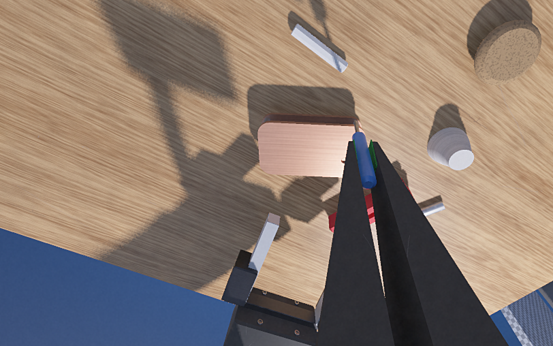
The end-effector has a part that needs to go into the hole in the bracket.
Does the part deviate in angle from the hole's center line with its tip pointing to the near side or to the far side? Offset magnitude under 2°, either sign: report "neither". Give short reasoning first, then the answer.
If it were straight, the part would be seen about 25° from end-on
It's seen about 25° from end-on
Its tail end leans 25 - 25 = 0°
=> neither
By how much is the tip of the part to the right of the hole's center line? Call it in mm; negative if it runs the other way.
15.8
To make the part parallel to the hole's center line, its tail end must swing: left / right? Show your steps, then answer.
Tip at [355, 120]
50 mm back along its center line: [362, 157]
If it were straight, that would be at [367, 155]
The difference has a component of 5.7 px left
At about 1.83 px/mm, that's 5.7 / 1.83 = 3.1 mm
Its tail end leans asin(3.1 / 50) = 4° that way, so its tip points right
=> right
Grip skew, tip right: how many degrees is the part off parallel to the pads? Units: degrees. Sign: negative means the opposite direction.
3
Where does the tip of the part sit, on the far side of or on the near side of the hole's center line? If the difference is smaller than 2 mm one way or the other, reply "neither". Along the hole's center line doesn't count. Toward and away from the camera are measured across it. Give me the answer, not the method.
near side
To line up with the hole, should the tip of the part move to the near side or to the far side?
far side
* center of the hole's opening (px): [344, 160]
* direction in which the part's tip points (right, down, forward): [0.07, -0.54, 0.84]
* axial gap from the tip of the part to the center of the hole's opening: 8.1 mm
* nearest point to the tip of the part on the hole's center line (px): [345, 166]
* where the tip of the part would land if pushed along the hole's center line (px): [353, 115]
